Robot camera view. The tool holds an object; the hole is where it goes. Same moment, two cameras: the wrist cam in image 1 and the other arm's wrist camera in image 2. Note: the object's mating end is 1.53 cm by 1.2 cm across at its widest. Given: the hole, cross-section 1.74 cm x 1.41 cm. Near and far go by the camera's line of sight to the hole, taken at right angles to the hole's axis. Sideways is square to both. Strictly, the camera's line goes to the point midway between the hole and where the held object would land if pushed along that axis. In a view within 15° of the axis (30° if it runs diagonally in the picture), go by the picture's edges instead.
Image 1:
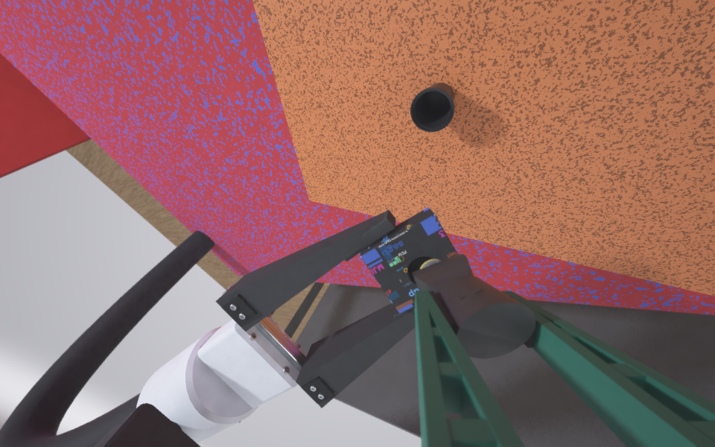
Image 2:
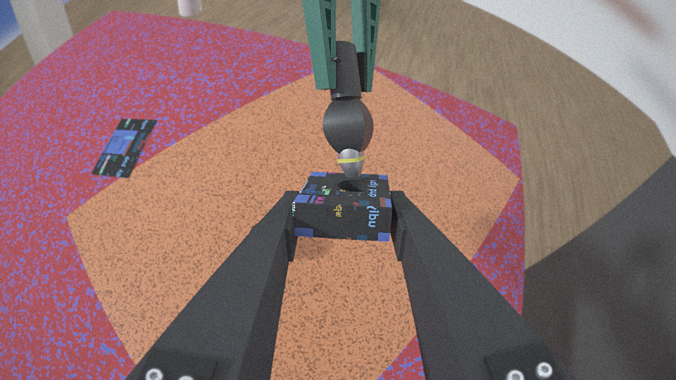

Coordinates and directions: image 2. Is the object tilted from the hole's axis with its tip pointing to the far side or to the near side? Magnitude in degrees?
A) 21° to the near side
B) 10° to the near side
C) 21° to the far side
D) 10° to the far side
B

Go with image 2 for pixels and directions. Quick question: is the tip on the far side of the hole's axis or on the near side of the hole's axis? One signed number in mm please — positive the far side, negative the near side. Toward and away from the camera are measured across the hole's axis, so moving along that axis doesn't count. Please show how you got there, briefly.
Image 2: tip at (355, 176), hole at (355, 185)
Image 1: tip at (430, 270), hole at (423, 271)
Let g be the gap along the axis, d the offset away from image 2's camera, and s the offset to the right in image 2
s ≈ -0.3 mm
In image 2 it looks 4.5 mm out along the axis: 0.94 g + 0.34 d = 4.5
In image 1 it looks 3.3 mm across the axis (right is positive): 0.98 d + 0.22 s = 3.3
Solving: g = 3.5 mm, d = 3.4 mm
Answer: 3.4

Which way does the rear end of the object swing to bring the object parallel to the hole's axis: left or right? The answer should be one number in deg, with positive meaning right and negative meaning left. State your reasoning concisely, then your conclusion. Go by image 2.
Tip at (355, 176)
50 mm back along its center line: (343, 75)
If it were straight, that would be at (357, 72)
The difference has a component of 13.9 px left
At about 2.13 px/mm, that's 13.9 / 2.13 = 6.5 mm
Its rear end leans asin(6.5 / 50) = 7° that way, so its tip points right
Answer: 7

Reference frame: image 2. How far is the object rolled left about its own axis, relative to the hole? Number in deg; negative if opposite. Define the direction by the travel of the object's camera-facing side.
10
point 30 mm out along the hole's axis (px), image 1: (435, 303)
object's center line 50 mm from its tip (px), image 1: (472, 309)
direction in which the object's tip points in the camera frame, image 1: [0.01, -0.07, 1.00]
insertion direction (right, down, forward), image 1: [0.07, -0.27, 0.96]
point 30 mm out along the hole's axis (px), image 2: (357, 123)
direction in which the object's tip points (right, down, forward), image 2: [0.11, 0.98, 0.18]
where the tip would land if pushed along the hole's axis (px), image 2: (354, 183)
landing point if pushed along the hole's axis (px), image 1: (428, 267)
